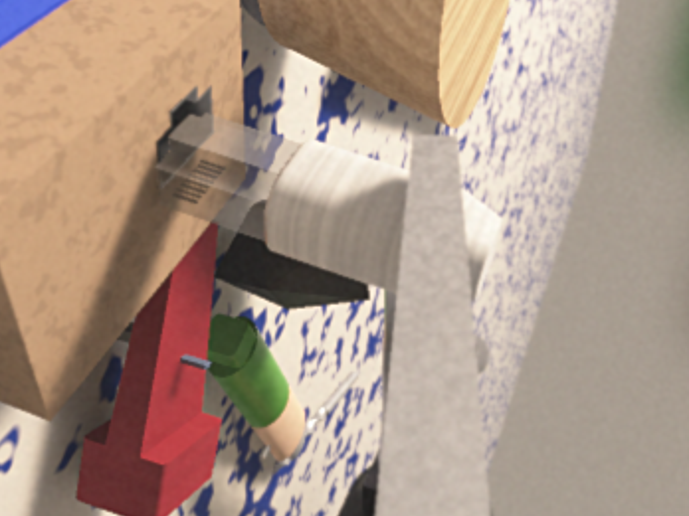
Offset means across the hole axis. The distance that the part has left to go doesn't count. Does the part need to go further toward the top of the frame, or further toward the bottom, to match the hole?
Further toward the top
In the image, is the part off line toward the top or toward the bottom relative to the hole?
Toward the bottom
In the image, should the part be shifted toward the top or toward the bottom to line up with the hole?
Toward the top
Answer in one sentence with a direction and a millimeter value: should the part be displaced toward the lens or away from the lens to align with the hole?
It should be displaced 1.0 mm away from the lens.
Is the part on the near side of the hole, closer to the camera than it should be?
Yes
